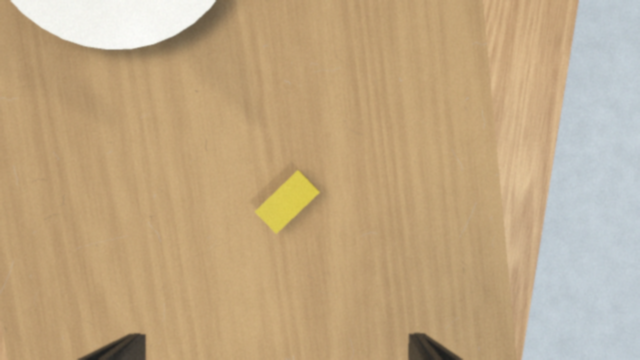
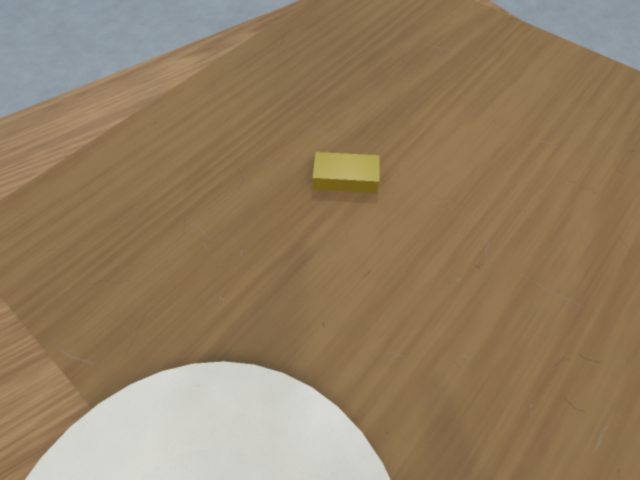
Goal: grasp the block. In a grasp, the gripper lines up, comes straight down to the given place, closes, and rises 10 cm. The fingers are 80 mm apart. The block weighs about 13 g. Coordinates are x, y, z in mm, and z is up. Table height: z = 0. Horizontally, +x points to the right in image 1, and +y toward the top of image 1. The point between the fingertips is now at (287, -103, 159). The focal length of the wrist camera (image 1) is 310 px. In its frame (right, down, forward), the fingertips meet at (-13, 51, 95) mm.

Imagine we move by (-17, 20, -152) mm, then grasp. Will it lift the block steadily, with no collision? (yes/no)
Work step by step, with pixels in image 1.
Open fingertips: (226, 209) and (328, 210)
Their height above the table: 7 mm
Way in: clear.
The fingers overlap it by 6 mm from their tips.
Width at the pads: 37 mm
Once gripped, the pads press on it about 10° from head-on.
Weight: about 13 g
Center of mass: (287, 201), 10 mm horizontally from the middle of where it's gripped
The pads can hold that.
Answer: yes
